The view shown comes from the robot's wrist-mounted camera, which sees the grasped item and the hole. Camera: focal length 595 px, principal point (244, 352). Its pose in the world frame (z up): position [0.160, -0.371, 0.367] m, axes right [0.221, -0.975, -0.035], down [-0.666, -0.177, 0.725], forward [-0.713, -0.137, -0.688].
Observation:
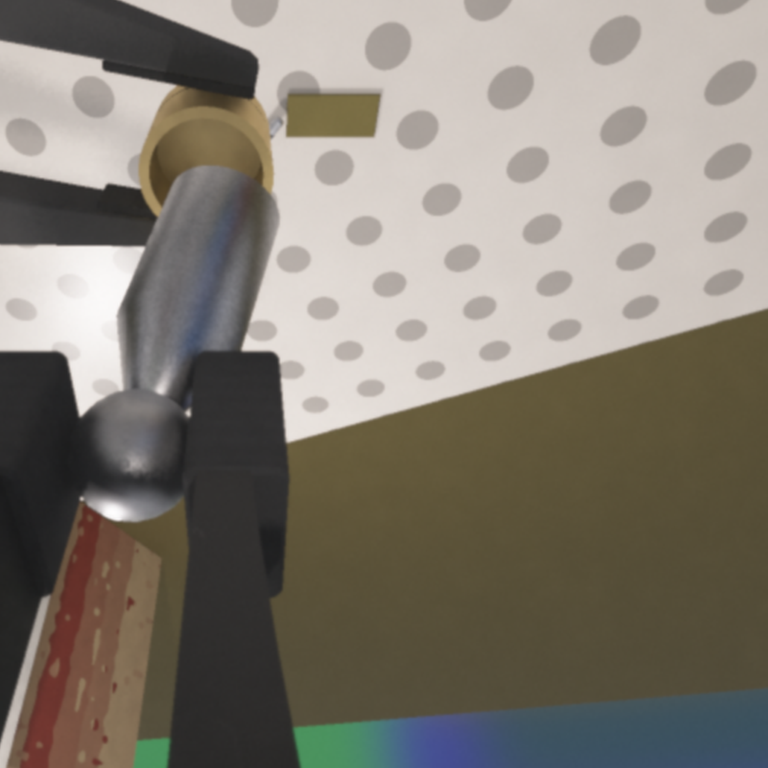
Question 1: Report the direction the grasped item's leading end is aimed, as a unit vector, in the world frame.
[0.27, -0.16, -0.95]

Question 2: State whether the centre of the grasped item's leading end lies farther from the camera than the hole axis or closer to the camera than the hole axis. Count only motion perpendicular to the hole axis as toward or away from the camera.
closer

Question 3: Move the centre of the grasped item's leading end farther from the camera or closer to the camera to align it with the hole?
farther

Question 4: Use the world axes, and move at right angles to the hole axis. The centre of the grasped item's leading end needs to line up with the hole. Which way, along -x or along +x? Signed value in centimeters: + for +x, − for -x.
-0.6

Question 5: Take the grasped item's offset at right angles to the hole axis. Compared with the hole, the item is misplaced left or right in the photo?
Right

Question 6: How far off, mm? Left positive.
-4 mm

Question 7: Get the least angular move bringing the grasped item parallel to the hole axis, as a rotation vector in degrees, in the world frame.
[9, 24, -1]

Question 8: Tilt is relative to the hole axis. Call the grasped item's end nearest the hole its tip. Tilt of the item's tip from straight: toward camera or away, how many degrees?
Toward, 24°

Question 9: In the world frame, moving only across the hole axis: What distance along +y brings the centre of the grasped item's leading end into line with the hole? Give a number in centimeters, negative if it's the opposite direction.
0.3
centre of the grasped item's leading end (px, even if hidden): (225, 208)
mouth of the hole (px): (206, 177)
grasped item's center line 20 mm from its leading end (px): (187, 312)
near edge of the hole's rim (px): (211, 118)
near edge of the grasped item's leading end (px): (225, 167)
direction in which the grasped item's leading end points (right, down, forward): [0.25, -0.84, 0.49]
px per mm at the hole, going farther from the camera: 5.0
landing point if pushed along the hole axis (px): (229, 152)
